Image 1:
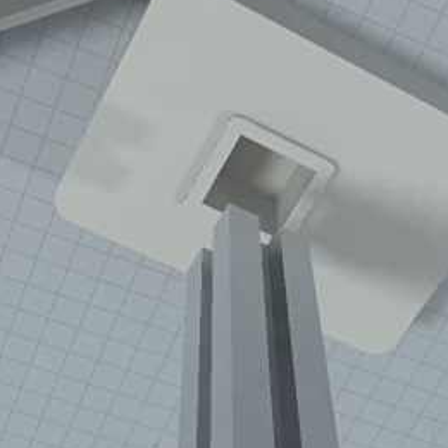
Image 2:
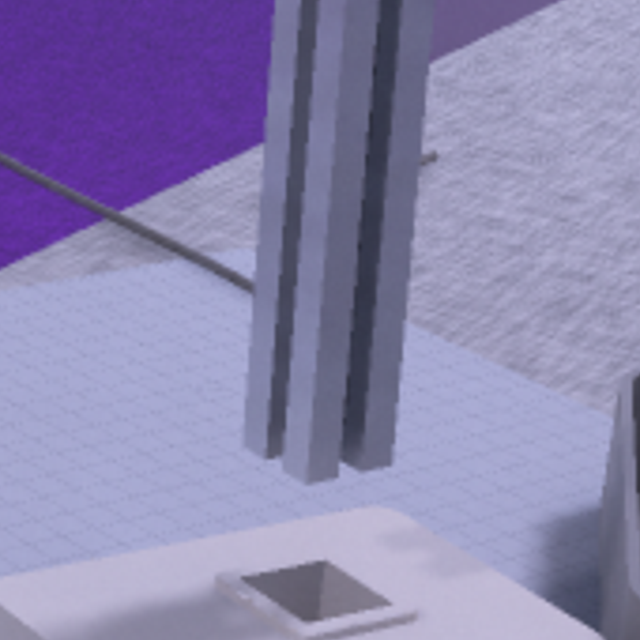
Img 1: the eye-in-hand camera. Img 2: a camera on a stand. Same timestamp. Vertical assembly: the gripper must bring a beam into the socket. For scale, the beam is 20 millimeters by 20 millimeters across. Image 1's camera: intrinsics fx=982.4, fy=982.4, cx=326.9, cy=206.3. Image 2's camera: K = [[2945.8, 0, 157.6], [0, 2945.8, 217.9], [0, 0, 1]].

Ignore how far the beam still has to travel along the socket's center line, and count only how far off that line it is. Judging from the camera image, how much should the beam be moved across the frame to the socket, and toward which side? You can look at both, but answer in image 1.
2 mm toward the right
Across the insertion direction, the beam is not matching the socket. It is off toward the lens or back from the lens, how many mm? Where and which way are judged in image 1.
Back from the lens, 4 mm.
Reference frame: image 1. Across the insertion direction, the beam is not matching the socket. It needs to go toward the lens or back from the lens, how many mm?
Toward the lens, 4 mm.
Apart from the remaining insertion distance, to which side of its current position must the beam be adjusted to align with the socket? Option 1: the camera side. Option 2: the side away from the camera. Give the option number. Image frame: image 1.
1
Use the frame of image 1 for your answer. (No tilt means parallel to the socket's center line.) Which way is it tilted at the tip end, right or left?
left
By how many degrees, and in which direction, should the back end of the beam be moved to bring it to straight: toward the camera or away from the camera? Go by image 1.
2°, toward the camera
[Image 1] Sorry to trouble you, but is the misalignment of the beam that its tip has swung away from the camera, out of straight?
No
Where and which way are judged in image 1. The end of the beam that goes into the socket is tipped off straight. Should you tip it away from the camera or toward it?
away
